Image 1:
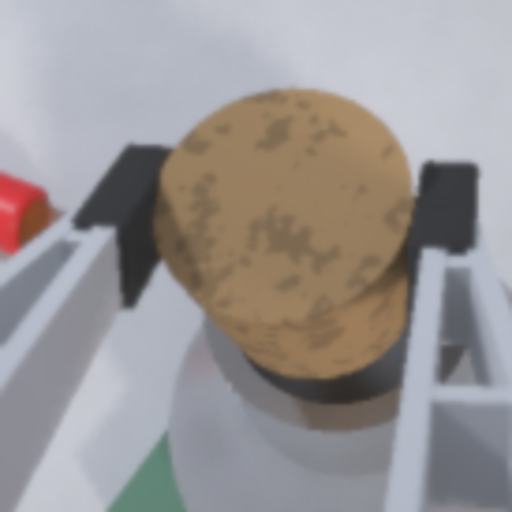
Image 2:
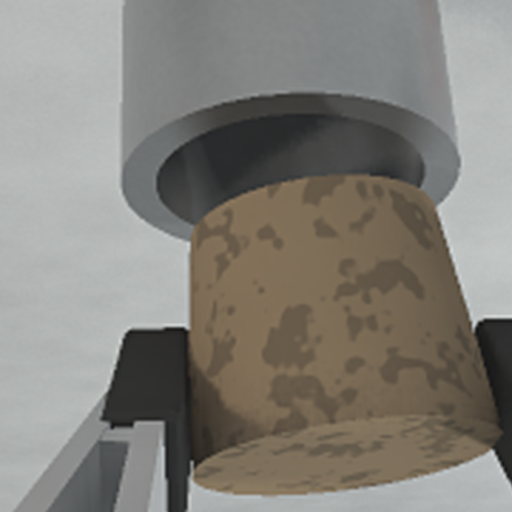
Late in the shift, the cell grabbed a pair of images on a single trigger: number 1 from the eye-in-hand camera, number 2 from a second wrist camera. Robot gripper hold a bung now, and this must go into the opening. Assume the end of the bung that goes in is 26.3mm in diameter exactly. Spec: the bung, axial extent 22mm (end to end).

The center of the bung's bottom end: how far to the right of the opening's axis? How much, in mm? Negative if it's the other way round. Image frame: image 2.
+2
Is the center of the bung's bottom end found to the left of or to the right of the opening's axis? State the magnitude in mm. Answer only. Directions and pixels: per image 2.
2 mm right
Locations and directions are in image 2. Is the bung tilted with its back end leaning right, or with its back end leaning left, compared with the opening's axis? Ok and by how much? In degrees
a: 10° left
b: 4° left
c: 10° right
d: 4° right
d
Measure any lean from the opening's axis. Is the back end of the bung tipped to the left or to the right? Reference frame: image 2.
right
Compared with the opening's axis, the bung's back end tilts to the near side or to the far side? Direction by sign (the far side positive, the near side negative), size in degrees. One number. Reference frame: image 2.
+2
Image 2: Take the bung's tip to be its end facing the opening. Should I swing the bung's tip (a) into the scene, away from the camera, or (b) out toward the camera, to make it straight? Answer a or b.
a
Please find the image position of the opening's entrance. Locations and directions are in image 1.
[337, 302]
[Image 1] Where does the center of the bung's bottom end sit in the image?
[317, 285]
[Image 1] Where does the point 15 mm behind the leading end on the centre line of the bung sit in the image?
[293, 230]
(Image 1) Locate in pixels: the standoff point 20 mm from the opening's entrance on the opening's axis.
[321, 236]
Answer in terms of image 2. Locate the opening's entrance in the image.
[290, 183]
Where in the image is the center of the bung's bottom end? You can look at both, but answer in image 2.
[313, 231]
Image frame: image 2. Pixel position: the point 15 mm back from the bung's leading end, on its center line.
[335, 380]
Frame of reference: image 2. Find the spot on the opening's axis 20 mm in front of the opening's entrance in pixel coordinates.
[302, 376]
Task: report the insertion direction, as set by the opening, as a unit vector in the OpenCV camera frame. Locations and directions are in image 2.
[-0.04, -0.89, 0.45]
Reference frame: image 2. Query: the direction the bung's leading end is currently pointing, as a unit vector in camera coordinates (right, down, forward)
[-0.11, -0.90, 0.43]
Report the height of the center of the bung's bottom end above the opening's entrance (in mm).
5
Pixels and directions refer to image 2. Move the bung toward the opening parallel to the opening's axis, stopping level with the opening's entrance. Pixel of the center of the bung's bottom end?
[309, 182]
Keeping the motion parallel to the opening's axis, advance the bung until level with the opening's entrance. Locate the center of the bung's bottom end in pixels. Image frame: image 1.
[322, 301]
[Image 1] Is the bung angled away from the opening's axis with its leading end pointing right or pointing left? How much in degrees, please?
3° right
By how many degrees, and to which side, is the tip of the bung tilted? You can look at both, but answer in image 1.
3° to the right
